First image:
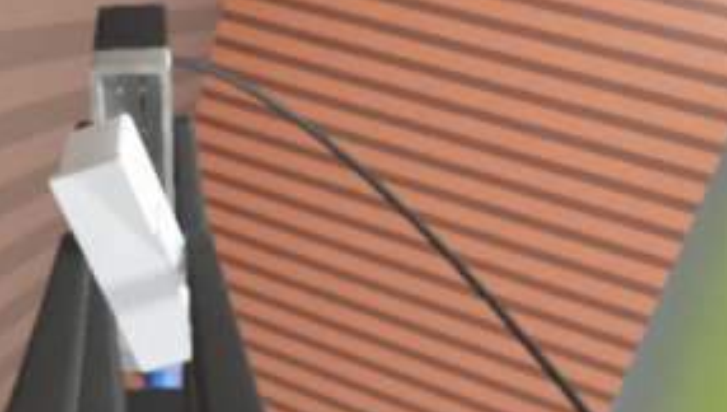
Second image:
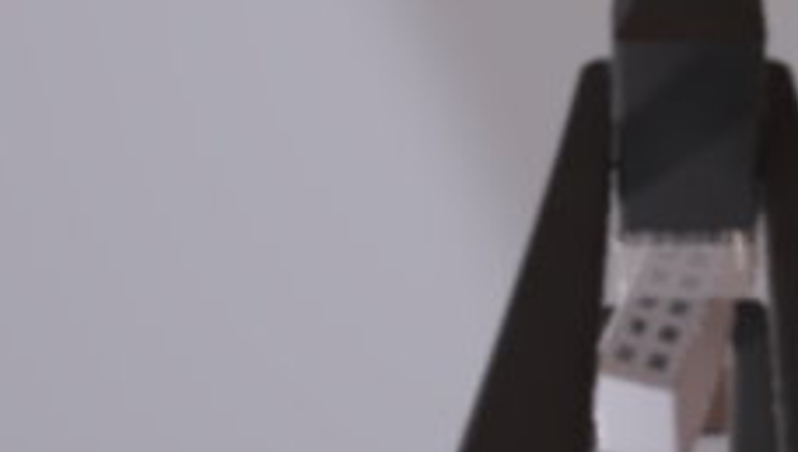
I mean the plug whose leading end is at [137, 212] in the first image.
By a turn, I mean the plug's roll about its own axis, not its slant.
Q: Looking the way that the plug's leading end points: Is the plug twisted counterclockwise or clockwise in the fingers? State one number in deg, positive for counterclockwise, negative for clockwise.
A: 22
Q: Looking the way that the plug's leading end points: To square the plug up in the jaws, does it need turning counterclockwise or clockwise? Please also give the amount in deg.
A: clockwise, 22°
